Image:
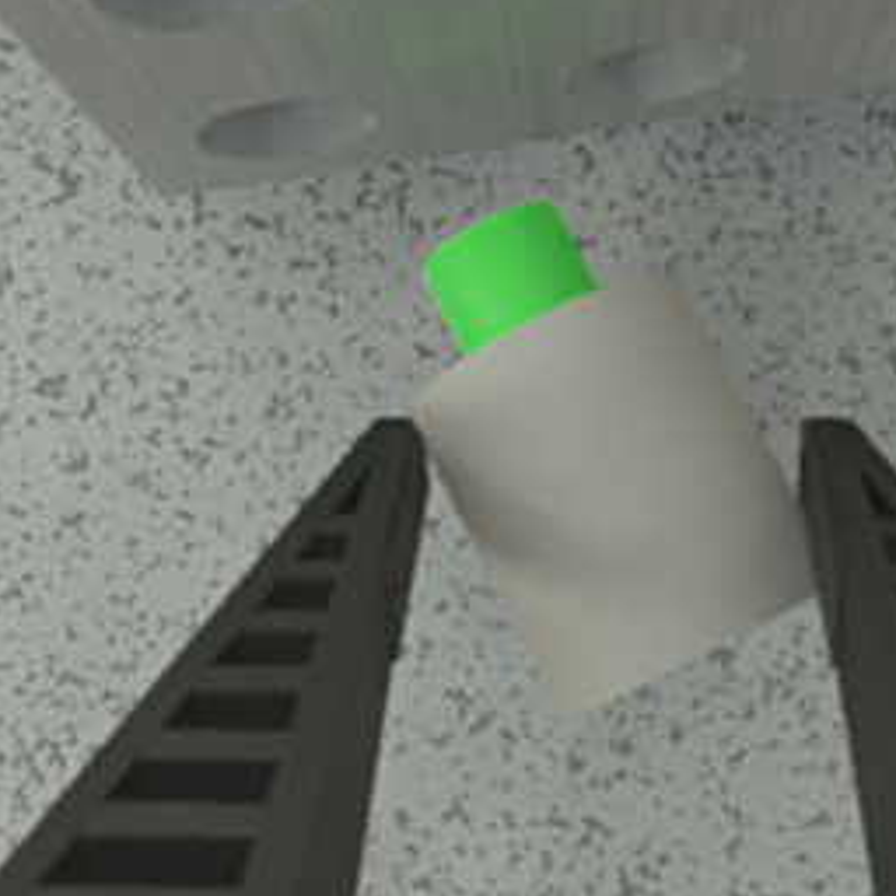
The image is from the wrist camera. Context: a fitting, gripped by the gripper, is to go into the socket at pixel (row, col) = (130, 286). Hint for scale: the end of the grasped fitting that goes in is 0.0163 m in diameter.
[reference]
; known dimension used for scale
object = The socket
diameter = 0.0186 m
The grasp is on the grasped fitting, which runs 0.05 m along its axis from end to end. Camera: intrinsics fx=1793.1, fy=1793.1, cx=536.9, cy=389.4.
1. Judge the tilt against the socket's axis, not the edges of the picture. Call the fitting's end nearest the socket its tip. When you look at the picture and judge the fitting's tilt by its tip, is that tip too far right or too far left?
The tip is too far left.
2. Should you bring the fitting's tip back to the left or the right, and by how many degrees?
The right, 18°
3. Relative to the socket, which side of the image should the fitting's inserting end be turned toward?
Right
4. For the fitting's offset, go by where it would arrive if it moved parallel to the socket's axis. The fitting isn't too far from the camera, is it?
Yes, it is.
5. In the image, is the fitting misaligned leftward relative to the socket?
No
